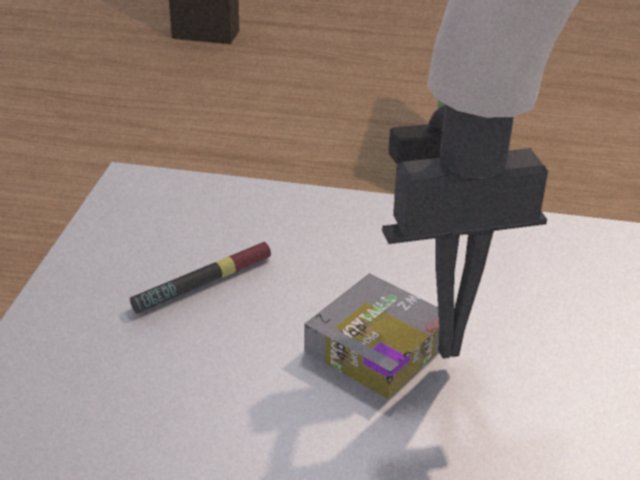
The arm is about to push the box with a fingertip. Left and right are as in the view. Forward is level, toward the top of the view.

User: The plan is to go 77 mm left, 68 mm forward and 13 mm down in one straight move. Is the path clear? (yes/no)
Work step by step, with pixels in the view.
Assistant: Path of the gripper's tip: (448, 352) to (352, 310)
Height above the table: 15 mm to 2 mm
After 6 mm, a finger hits the box at (433, 332).
Answer: no
